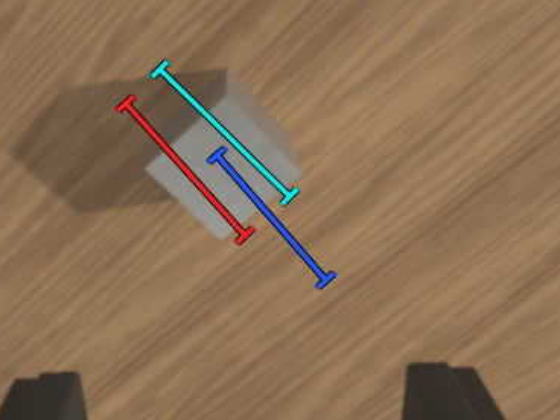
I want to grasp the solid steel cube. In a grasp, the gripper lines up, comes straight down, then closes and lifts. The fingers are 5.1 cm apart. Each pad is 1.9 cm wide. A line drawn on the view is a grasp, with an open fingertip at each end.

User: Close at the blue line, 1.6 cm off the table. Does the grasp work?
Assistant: No.
